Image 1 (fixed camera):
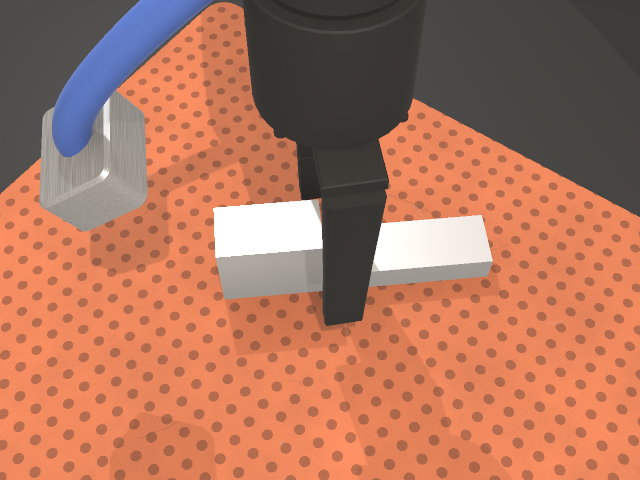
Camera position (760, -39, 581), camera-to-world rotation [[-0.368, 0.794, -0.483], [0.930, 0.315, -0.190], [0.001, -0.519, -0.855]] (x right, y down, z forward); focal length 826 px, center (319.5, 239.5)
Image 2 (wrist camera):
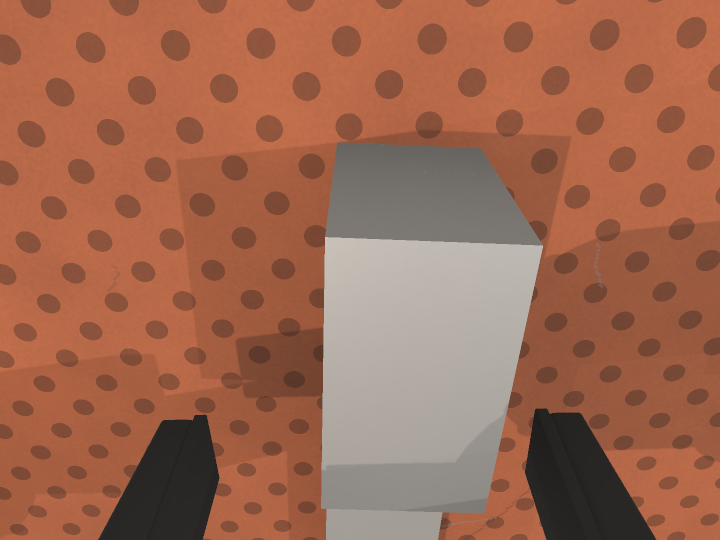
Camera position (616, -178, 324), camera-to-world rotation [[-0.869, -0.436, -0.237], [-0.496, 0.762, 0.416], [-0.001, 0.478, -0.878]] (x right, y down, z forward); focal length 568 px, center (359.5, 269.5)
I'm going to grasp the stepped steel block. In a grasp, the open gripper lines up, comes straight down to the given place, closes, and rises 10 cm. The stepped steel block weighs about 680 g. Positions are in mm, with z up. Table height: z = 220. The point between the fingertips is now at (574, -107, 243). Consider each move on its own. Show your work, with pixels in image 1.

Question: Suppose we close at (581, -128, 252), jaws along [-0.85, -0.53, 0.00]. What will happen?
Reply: Open fingertips: (273, 188) and (293, 298)
Their height above the table: 32 mm
Way in: clear.
The fingers overlap it by 9 mm from their tips.
Width at the pads: 27 mm
Once gripped, the pads press on it head-on.
Weight: about 680 g
Center of mass: (322, 251), 19 mm horizontally from the middle of where it's gripped
The pads can hold that.
Answer: It's held firmly, and lifts cleanly.

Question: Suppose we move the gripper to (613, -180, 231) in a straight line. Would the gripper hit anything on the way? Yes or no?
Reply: Path of the gripper's tip: (329, 251) to (157, 281)
Height above the table: 23 mm to 11 mm
Nothing is in the way.
Answer: No

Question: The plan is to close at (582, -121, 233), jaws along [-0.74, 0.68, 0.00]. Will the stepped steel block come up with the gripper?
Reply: Open fingertips: (237, 291) and (351, 243)
Their height above the table: 13 mm
Way in: a finger hits the stepped steel block at (228, 257).
Answer: No.

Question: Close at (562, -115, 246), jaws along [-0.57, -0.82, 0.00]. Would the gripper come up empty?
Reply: Open fingertips: (288, 180) and (359, 269)
Their height above the table: 26 mm
Way in: clear.
The fingers overlap it by 15 mm from their tips.
They meet a corner or a slope.
That's too steep for friction to hold.
Answer: Yes.

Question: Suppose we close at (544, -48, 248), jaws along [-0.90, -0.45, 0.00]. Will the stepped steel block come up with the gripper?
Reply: Open fingertips: (458, 182) and (481, 292)
Their height above the table: 28 mm
Way in: clear.
Between the pads: nothing. They close 12 mm short of it.
Answer: No.

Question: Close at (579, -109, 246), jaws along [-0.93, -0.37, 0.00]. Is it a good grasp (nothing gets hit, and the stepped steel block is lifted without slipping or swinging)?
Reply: Open fingertips: (321, 202) and (321, 315)
Their height above the table: 26 mm
Way in: clear.
The fingers overlap it by 15 mm from their tips.
Width at the pads: 27 mm
Once gripped, the pads press on it head-on.
Weight: about 680 g
Center of mass: (322, 251), 3 mm horizontally from the middle of where it's gripped
The pads can hold that.
Answer: Yes
